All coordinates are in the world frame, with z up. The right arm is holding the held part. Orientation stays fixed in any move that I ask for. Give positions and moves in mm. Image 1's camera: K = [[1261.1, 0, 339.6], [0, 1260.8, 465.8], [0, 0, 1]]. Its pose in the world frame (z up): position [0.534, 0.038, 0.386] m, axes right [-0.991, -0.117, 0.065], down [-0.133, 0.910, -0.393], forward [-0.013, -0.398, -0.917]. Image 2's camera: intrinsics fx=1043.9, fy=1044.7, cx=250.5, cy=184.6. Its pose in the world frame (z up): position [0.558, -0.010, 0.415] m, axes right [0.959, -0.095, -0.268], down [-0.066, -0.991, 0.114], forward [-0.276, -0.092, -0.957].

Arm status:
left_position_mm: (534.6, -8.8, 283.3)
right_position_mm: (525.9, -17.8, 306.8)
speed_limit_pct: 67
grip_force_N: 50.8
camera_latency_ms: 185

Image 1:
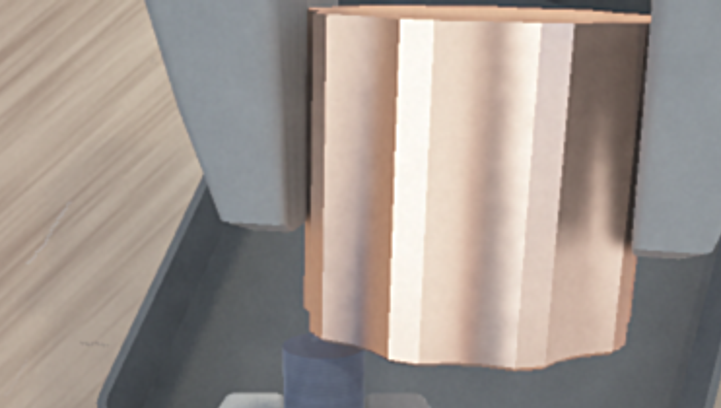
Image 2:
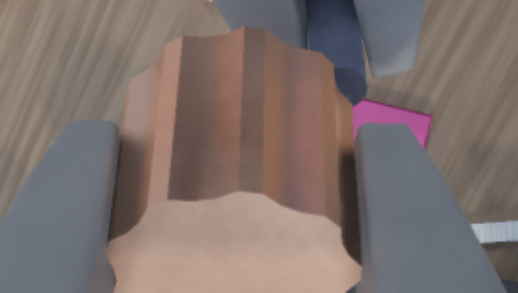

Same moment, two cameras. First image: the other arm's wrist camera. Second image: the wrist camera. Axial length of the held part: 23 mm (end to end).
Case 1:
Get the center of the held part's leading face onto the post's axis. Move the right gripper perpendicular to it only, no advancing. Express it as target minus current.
(11.0, -0.5, -2.4)
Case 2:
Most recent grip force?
50.8 N
